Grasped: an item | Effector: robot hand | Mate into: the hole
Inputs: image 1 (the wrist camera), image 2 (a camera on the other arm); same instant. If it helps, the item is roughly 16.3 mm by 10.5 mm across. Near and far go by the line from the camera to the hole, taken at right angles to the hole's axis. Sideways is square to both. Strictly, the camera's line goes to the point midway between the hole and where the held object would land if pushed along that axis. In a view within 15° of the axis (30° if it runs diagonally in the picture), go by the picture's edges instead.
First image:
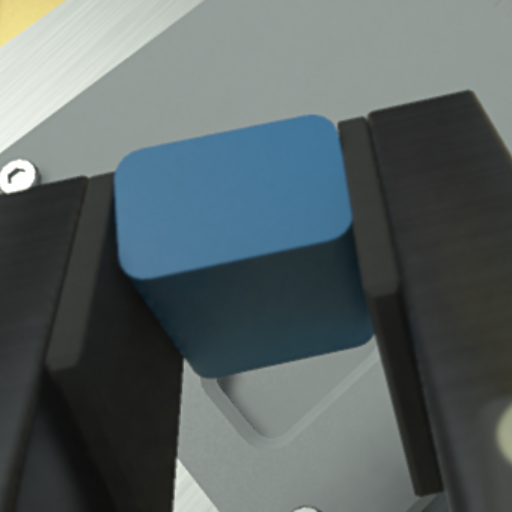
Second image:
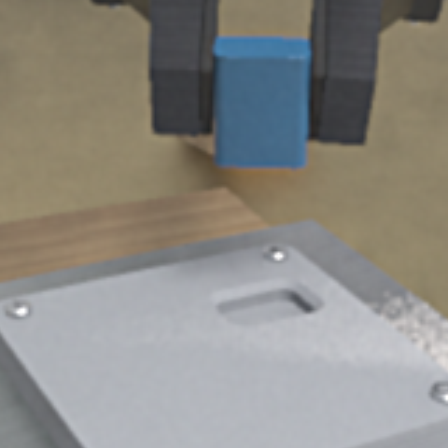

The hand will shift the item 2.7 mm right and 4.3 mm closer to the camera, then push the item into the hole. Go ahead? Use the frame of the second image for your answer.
No. Swing the item's top 4 degrees farther from the camera, pivoting on its bottom. Roll it 31 degrees counterclockwise, as seen from its top. Then make that move, and guide it straight in.
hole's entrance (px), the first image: (294, 352)
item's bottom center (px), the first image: (278, 306)
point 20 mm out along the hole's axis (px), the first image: (259, 294)
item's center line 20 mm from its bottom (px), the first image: (233, 198)
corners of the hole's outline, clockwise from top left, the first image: (204, 369), (320, 267), (385, 336), (267, 445)
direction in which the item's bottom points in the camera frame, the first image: [0.06, 0.54, 0.84]
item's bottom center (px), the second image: (260, 155)
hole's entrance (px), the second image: (266, 301)
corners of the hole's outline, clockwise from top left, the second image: (211, 297), (289, 279), (321, 305), (240, 324)
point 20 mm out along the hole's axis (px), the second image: (272, 203)
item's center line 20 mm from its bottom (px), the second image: (262, 51)
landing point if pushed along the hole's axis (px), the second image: (252, 289)
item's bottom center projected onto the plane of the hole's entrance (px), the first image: (324, 385)
